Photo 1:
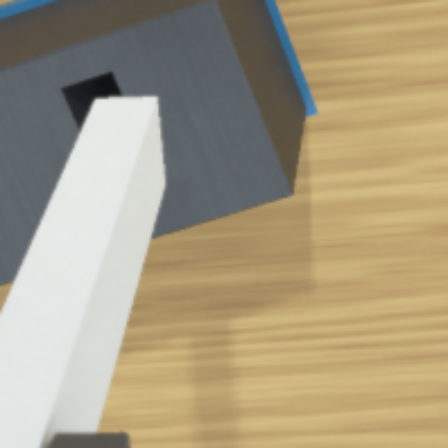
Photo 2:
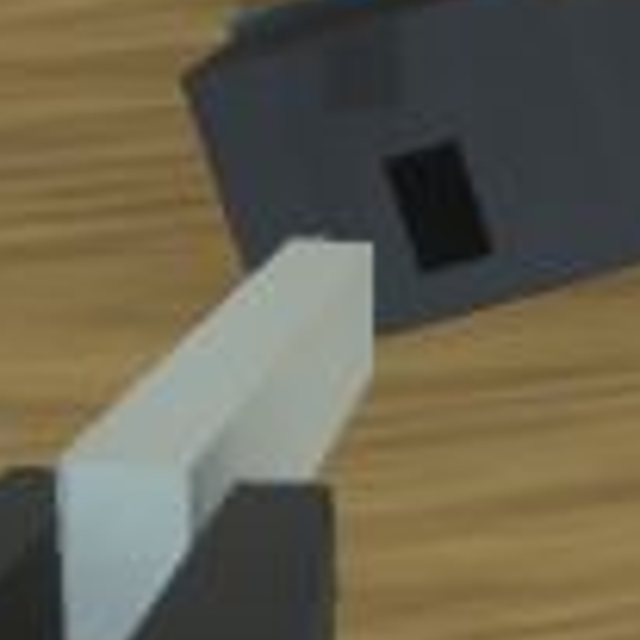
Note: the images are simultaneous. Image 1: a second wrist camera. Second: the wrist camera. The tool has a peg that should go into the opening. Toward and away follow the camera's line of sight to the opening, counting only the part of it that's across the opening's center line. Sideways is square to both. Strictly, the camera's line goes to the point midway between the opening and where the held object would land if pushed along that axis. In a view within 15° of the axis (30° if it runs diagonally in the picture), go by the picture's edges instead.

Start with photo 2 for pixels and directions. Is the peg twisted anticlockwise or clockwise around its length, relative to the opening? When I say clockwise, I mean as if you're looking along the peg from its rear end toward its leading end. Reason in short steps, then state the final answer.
Across its leading end, its midline runs from [291, 304] to [373, 307]
Matched to the opening, that would run from [293, 316] to [371, 295]
So it's rolled about 17° clockwise
Final answer: Clockwise
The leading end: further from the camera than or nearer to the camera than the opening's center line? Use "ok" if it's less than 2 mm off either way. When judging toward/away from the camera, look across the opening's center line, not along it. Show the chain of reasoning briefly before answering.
Photo 2: leading end at [331, 306], opening at [439, 207]
Photo 1: leading end at [131, 142], opening at [103, 118]
Let g be the gap along the axis, d the offset away from photo 2's camera, and s the offset to the right in photo 2
s ≈ -6.6 mm
In photo 2 it looks 13.9 mm out along the axis: 0.25 g + 0.97 d + 0.06 s = 13.9
In photo 1 it looks 1.1 mm out along the axis: 0.44 g - 0.89 d + 0.14 s = 1.1
Solving: g = 22.6 mm, d = 8.9 mm
Final answer: Further
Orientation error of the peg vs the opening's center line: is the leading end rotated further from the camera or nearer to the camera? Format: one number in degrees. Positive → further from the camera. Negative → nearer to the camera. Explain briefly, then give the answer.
If it were straight, the peg would be seen about 19° from end-on
It's seen about 16° from end-on
Its rear end leans 19 - 16 = 3° nearer to the camera, so its leading end points further from the camera
Final answer: 3
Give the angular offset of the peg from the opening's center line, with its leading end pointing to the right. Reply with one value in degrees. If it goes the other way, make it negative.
3
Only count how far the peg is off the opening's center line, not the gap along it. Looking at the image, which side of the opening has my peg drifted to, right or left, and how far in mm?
Left, 6.6 mm
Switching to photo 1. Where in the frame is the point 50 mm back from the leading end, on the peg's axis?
[52, 363]
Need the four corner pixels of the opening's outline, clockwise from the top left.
[60, 88], [112, 71], [145, 149], [94, 165]
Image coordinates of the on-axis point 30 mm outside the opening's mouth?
[55, 202]
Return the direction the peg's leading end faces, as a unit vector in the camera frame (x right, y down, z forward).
[0.00, -0.32, 0.95]
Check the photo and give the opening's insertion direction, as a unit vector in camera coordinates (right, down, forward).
[0.03, -0.25, 0.97]
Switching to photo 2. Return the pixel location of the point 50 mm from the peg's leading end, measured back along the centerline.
[229, 438]
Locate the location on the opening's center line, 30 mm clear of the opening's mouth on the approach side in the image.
[414, 276]
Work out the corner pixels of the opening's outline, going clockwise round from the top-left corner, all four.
[382, 160], [457, 138], [495, 254], [421, 275]
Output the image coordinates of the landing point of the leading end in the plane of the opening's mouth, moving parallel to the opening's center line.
[358, 252]
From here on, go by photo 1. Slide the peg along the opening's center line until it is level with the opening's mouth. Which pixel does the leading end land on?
[158, 85]
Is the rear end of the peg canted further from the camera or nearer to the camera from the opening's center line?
Further
